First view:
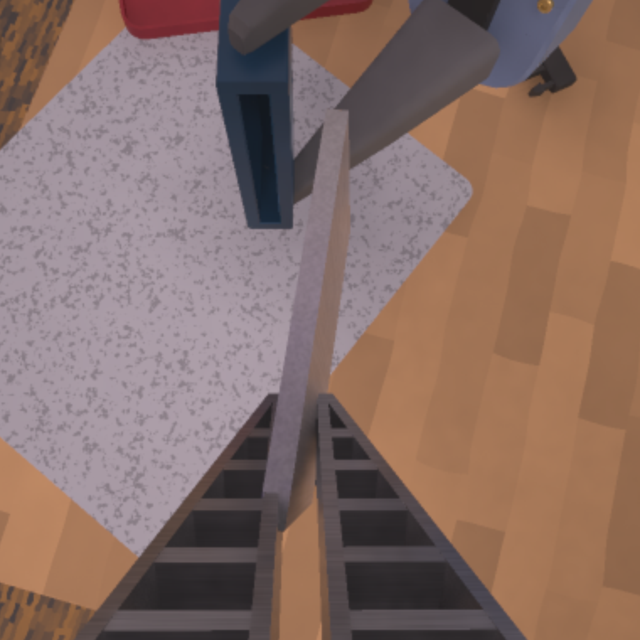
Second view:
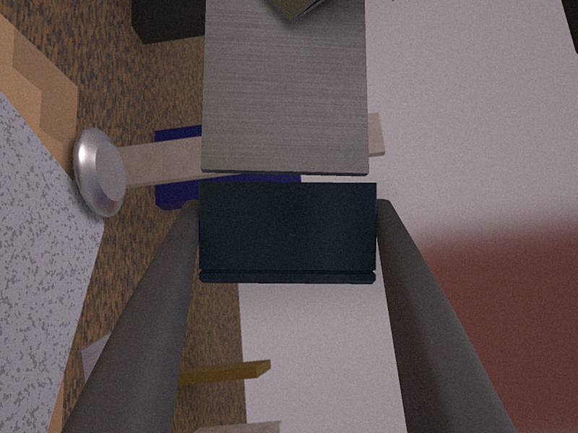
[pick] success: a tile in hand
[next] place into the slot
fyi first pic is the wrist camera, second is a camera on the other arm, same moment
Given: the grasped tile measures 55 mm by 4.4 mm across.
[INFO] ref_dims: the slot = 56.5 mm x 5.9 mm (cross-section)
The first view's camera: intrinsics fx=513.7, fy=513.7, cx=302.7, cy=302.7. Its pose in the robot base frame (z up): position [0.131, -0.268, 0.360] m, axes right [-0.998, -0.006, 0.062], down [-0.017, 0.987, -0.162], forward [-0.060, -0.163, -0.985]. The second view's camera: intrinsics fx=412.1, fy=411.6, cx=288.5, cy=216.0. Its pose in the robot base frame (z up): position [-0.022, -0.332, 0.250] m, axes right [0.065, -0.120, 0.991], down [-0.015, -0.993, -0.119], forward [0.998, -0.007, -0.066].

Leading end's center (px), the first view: (340, 182)
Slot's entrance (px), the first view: (263, 173)
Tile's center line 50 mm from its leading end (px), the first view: (310, 383)
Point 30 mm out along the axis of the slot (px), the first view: (260, 289)
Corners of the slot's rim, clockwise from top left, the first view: (238, 95), (268, 96), (279, 223), (260, 223)
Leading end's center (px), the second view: (285, 173)
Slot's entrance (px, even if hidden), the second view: (287, 183)
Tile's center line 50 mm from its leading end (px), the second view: (286, 32)
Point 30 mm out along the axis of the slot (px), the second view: (288, 103)
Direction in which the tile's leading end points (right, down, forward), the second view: [0.00, 0.99, -0.14]
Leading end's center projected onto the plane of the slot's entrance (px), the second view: (285, 179)
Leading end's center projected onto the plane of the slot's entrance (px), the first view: (340, 174)
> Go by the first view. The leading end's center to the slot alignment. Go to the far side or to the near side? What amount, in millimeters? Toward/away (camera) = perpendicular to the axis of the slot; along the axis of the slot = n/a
Near side, 0.6 mm
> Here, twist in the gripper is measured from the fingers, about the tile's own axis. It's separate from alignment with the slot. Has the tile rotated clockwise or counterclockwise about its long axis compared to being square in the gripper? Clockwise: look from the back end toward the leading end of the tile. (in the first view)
Counterclockwise
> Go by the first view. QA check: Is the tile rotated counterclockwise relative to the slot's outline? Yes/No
Yes
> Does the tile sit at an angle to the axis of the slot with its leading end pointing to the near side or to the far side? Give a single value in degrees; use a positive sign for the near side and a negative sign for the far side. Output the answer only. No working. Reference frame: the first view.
0
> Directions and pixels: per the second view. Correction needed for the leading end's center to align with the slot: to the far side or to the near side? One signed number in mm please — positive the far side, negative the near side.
19.0
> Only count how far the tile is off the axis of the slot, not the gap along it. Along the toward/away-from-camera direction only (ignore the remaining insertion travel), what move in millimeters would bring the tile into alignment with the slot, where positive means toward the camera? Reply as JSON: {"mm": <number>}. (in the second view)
{"mm": -19.0}
